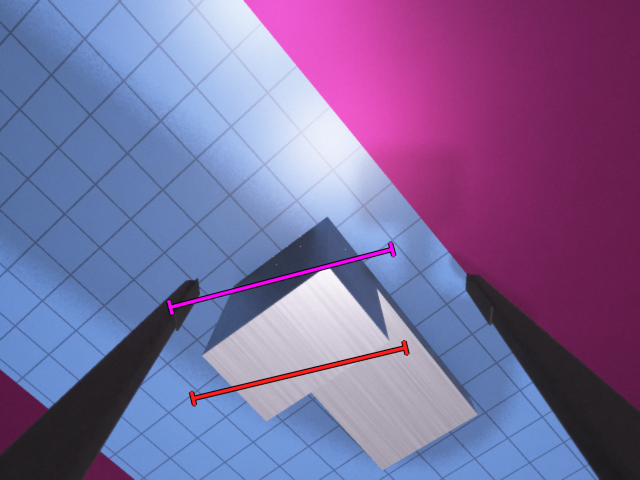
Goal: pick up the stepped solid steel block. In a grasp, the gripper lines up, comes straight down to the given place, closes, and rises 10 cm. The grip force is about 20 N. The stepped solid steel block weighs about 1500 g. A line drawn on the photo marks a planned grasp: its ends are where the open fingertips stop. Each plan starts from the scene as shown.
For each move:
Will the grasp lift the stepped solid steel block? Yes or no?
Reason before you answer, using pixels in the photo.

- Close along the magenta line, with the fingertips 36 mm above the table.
Open fingertips: (170, 307) and (392, 249)
Way in: clear.
The fingers overlap it by 24 mm from their tips.
They meet a corner or a slope.
That's too steep for friction to hold.
Answer: No

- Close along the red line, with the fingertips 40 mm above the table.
Open fingertips: (193, 398) and (405, 347)
Way in: clear.
The fingers overlap it by 20 mm from their tips.
They meet a corner or a slope.
That's too steep for friction to hold.
Answer: No
